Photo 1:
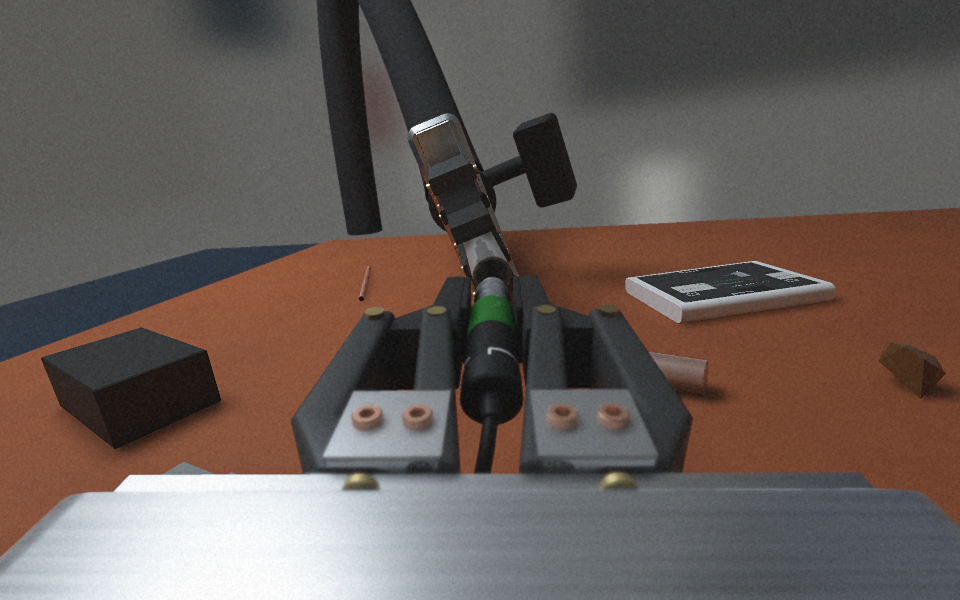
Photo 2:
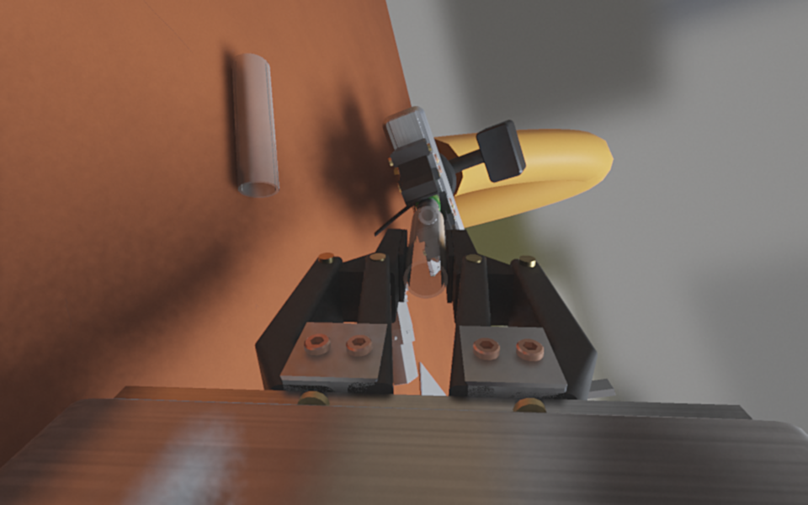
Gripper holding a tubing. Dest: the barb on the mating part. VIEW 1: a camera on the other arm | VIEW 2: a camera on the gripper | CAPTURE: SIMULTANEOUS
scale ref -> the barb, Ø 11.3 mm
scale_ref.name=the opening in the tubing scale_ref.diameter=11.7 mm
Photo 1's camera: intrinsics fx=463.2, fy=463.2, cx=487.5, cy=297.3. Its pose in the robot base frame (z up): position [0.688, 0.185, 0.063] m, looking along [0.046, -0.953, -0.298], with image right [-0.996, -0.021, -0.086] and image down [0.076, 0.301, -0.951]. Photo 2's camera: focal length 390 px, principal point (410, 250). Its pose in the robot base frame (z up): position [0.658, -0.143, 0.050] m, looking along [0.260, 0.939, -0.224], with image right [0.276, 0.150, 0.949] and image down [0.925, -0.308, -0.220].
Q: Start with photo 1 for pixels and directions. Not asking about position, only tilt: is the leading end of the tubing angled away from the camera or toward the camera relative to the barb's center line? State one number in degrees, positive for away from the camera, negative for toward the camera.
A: -3

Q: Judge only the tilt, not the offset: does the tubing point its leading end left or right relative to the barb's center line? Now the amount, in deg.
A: right, 7°

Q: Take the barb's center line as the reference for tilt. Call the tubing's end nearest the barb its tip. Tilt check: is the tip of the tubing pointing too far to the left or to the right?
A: right

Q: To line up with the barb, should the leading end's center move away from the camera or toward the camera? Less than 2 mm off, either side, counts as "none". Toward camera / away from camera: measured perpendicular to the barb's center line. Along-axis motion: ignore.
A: none
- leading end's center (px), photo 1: (492, 275)
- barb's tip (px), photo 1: (492, 289)
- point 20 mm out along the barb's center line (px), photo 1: (492, 268)
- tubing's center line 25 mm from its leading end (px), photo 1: (484, 256)
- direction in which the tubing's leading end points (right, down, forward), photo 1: [0.11, 0.35, -0.93]
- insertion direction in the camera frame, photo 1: [-0.01, 0.40, -0.92]
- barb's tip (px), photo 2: (427, 215)
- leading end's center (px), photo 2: (427, 221)
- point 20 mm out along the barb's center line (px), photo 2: (427, 224)
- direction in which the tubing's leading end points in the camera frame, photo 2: [0.05, -0.41, 0.91]
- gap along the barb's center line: 13 mm
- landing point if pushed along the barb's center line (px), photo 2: (427, 215)
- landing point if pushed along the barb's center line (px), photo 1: (492, 289)
